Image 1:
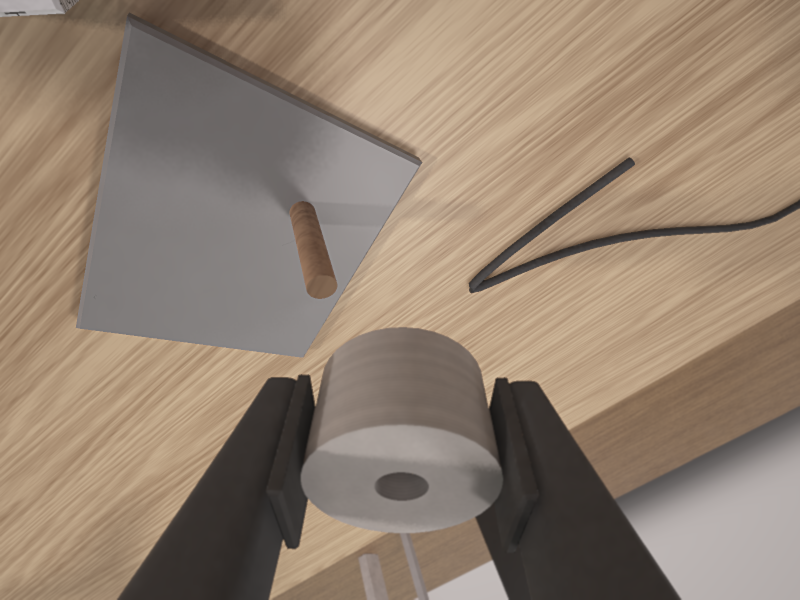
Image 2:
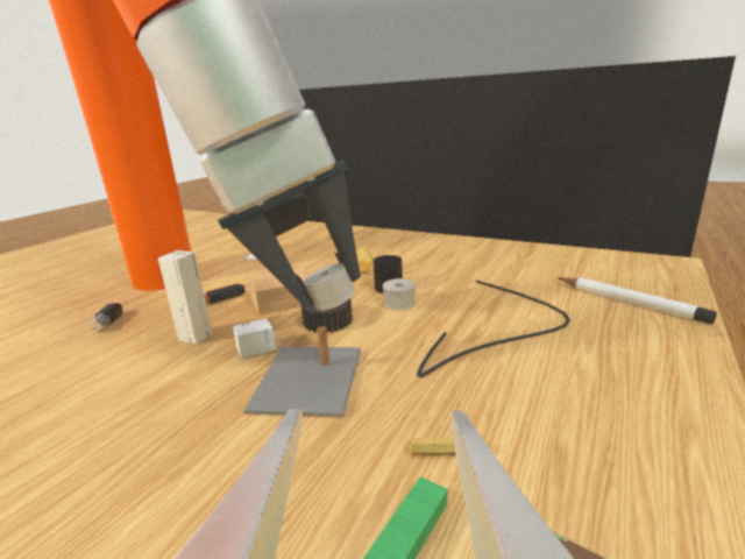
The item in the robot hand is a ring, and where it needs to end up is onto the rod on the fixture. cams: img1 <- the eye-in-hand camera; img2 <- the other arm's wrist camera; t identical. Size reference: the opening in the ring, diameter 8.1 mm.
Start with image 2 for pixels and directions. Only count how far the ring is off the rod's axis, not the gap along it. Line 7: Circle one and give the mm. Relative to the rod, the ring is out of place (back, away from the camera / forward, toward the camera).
Forward, toward the camera, 3.6 mm

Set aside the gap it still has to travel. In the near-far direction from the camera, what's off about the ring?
It's too near the camera.

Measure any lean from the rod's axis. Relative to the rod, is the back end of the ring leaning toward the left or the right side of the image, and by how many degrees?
Toward the left side, 19 degrees

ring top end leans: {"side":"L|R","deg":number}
{"side":"L","deg":19}

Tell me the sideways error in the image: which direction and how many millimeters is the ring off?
Right, 11.6 mm

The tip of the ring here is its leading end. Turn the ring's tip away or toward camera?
away
